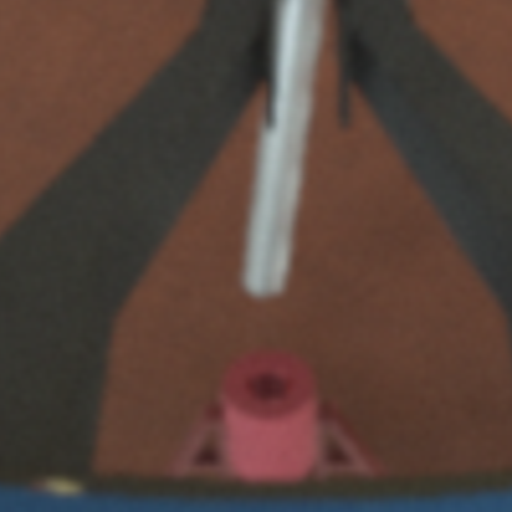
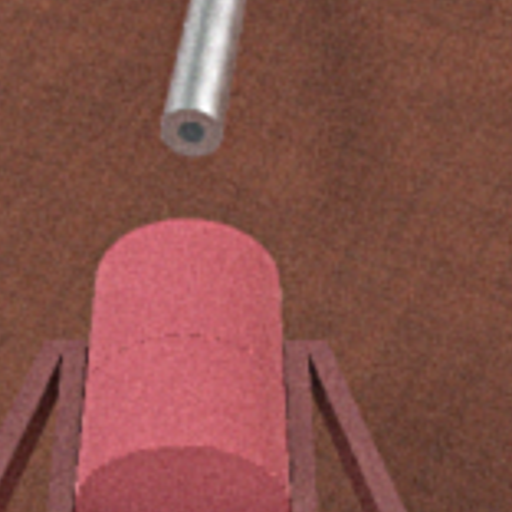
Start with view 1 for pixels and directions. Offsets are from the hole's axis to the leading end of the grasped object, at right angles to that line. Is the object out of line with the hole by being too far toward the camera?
No

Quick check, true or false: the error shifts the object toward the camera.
False

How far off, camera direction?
3.6 mm too far from the camera.

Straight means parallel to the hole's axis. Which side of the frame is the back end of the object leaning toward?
Right
